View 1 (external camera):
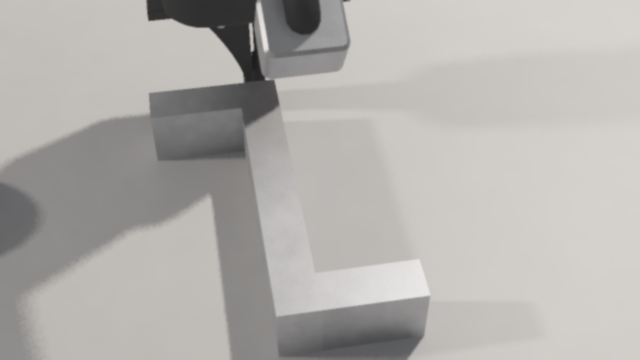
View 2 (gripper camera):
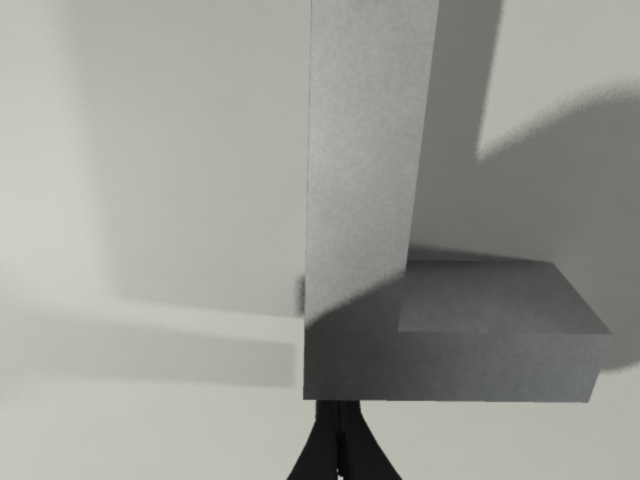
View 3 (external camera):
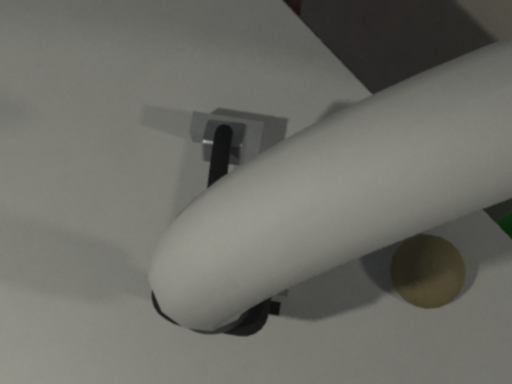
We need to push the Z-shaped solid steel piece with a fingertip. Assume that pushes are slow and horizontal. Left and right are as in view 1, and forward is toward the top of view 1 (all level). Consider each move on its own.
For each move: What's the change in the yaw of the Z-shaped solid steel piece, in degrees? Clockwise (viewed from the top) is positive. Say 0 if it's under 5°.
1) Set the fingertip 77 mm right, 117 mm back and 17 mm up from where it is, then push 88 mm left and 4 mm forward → 23
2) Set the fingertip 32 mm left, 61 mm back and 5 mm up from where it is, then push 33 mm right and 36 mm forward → 18
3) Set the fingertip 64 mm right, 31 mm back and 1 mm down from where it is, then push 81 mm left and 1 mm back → -20
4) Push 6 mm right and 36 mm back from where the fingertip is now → 0
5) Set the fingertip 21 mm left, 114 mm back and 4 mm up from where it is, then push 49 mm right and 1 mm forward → -12
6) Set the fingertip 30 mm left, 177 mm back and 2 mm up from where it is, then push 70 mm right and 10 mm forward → -14
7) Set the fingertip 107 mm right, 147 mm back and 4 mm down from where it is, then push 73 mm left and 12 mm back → 26
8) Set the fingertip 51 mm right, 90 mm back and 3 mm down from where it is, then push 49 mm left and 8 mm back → 0
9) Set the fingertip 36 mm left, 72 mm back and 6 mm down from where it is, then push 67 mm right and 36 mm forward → 23
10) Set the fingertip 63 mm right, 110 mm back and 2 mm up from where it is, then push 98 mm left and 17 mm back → 41
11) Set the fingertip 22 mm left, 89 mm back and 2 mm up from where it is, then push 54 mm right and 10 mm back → 0
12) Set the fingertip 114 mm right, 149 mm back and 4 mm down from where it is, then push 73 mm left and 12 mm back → 22
